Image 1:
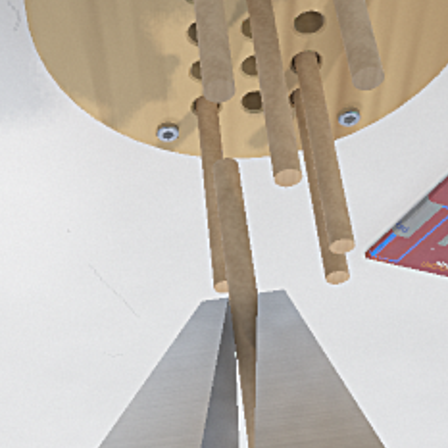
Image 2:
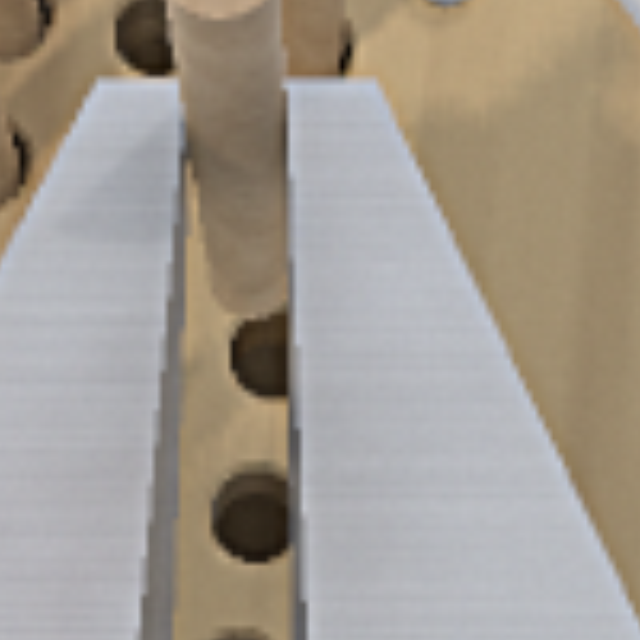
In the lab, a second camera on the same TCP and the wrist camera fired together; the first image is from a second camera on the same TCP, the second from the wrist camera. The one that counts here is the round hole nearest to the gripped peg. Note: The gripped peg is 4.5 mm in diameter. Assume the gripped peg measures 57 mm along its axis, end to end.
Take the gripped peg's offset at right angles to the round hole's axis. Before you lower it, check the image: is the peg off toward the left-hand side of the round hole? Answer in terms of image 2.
Yes
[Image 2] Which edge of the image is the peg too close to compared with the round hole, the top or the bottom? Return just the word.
bottom
